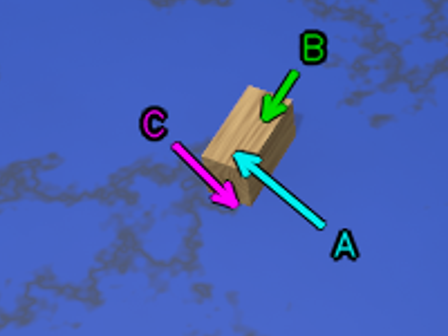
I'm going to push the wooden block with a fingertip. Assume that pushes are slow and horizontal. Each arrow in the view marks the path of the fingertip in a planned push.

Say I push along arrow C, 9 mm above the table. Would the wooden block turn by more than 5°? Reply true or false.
true
